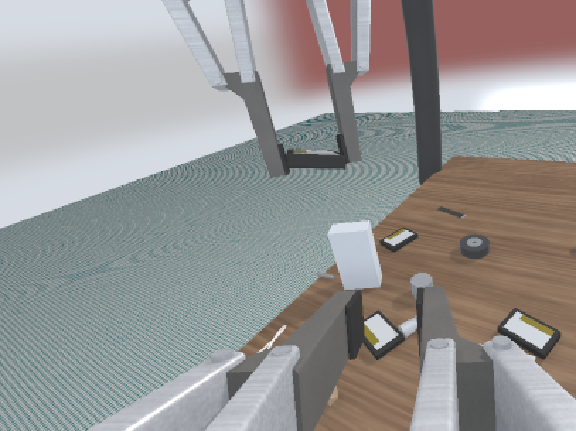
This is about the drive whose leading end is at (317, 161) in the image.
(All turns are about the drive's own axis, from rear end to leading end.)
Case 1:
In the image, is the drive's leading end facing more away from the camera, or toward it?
toward
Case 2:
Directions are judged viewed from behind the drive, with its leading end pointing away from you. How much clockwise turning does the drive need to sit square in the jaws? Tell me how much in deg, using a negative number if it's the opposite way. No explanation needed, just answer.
13
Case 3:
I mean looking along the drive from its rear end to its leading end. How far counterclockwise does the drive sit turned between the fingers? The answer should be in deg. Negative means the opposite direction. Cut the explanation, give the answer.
13
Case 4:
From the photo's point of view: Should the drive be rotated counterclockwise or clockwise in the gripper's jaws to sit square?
counterclockwise
